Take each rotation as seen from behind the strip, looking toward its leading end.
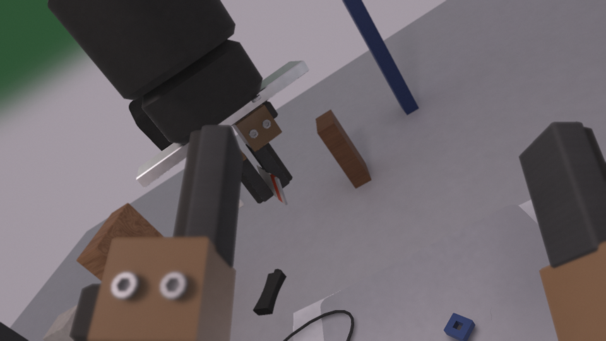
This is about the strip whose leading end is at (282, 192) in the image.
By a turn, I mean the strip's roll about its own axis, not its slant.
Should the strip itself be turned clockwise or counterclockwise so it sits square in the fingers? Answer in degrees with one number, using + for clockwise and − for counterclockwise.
15
